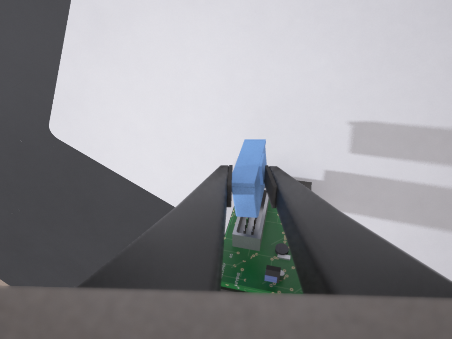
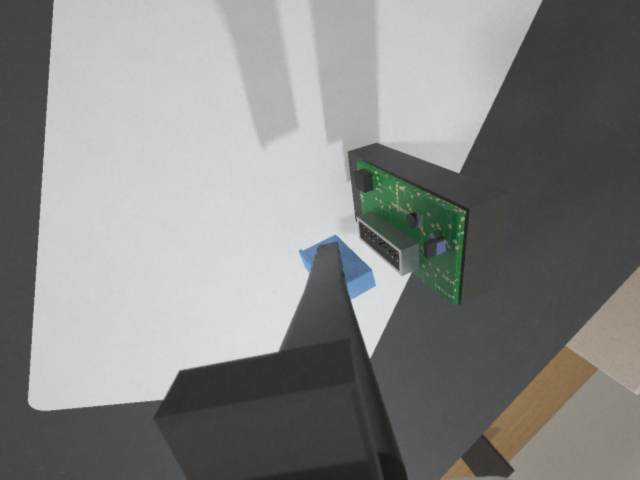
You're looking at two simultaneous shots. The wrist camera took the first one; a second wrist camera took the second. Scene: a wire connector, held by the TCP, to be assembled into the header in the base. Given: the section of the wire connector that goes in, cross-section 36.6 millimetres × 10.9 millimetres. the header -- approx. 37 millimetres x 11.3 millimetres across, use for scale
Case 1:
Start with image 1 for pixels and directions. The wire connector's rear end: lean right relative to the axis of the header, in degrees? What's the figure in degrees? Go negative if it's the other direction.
-7
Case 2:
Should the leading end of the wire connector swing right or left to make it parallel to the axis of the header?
Left
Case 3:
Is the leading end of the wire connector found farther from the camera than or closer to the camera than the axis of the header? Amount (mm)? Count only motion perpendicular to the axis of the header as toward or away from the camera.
3.6 mm closer
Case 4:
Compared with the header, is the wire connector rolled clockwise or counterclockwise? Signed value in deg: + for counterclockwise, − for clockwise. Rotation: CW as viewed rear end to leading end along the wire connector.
0
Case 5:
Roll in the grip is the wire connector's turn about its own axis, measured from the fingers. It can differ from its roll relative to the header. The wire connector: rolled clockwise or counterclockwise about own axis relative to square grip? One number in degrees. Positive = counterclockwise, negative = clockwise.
-12
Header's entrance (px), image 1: (252,209)
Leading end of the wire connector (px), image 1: (252,192)
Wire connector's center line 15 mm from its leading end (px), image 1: (250,169)
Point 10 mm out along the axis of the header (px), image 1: (253,196)
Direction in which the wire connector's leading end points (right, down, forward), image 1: [0.14, 0.82, 0.56]
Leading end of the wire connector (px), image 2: (354,258)
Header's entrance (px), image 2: (377,244)
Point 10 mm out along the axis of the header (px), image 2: (360,251)
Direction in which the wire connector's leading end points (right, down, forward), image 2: [0.88, -0.44, 0.19]
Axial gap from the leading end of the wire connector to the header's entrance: 15.3 mm
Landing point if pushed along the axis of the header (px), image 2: (381,247)
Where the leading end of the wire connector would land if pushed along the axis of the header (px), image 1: (251,214)
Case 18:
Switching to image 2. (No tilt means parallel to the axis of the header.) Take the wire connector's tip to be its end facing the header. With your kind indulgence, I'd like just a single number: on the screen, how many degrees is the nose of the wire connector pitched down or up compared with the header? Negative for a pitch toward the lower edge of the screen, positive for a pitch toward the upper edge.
+6°
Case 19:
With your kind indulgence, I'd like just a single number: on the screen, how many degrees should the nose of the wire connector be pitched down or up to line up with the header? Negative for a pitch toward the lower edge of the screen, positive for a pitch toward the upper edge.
-6°
